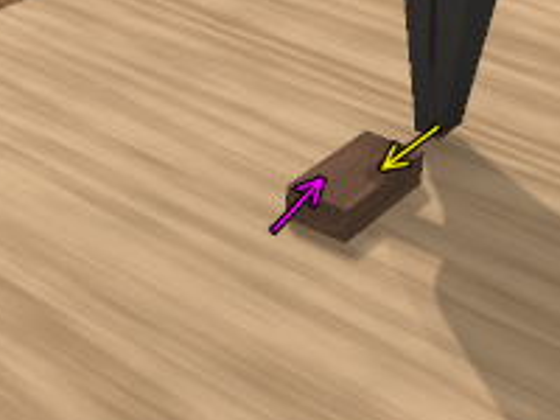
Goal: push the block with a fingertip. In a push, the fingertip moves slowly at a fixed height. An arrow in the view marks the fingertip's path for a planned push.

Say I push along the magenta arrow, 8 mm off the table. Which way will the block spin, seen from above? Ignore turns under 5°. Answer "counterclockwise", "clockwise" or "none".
clockwise
